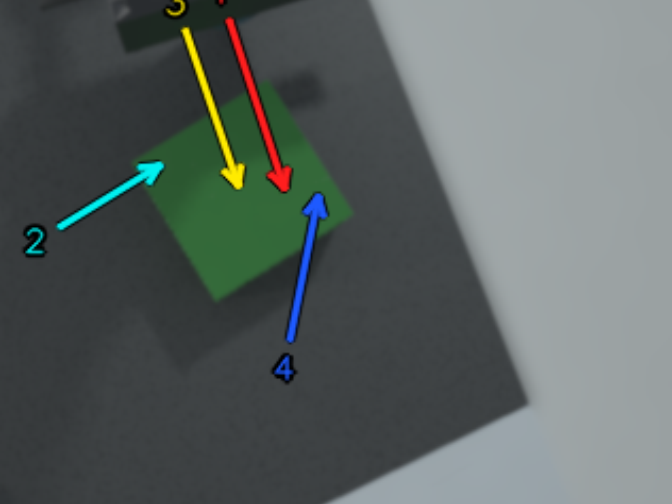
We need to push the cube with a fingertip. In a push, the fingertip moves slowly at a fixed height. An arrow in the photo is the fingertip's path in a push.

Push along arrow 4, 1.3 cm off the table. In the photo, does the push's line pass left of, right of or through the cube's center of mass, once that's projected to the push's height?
Right of it

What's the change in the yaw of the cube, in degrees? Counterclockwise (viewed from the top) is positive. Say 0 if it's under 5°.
30
